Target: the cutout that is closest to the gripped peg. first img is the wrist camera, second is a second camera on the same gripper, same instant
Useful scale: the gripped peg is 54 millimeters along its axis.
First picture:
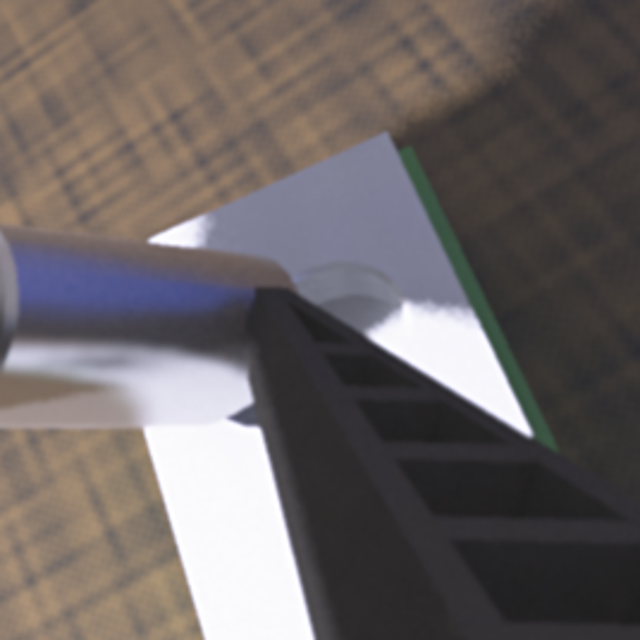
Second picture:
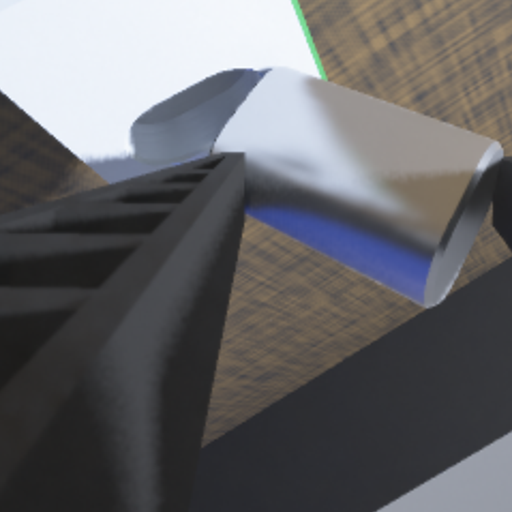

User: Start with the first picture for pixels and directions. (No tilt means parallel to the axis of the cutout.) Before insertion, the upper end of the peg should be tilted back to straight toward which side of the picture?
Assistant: Right
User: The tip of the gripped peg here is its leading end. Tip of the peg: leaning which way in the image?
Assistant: Right
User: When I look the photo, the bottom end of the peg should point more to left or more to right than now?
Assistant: left
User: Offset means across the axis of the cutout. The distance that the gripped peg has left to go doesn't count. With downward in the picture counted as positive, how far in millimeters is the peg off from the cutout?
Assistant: +2.0 mm
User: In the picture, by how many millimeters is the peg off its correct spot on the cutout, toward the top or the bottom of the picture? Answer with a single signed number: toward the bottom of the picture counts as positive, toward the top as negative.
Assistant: +2.0 mm
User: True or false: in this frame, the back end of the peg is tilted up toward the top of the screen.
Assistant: False
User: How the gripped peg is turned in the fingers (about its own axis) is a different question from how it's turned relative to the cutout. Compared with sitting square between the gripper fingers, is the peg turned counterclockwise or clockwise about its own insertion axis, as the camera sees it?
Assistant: Counterclockwise
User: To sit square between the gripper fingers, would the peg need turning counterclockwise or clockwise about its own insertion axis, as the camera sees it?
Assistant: Clockwise
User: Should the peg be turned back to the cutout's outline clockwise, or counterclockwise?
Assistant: counterclockwise
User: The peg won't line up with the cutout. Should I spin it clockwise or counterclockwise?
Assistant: Spin it 5° counterclockwise.
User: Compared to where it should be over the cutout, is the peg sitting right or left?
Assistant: left
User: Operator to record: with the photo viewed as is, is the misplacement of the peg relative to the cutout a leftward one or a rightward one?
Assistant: Leftward
